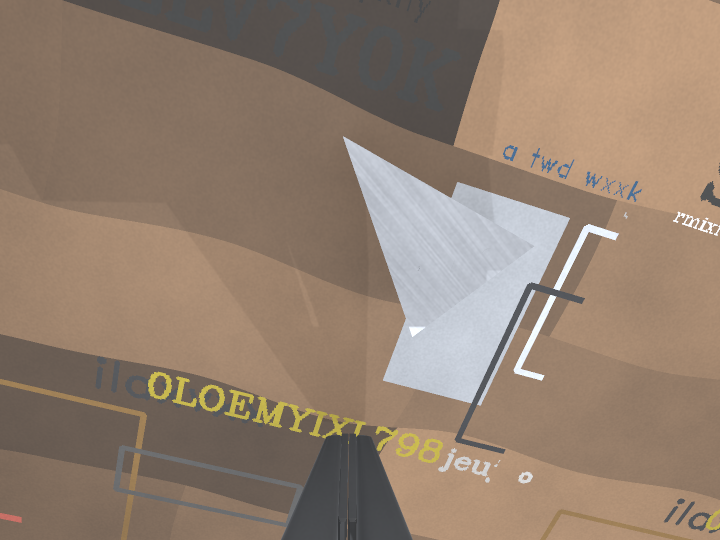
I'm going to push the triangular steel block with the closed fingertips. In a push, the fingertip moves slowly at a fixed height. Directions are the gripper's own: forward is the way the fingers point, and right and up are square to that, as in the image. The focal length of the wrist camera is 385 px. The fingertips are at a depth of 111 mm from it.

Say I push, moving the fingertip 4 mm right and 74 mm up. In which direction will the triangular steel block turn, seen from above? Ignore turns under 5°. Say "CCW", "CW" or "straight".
CW

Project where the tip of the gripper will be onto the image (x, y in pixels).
(369, 182)

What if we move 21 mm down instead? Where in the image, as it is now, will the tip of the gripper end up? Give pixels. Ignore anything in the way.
(346, 500)

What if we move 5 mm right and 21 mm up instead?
(367, 382)
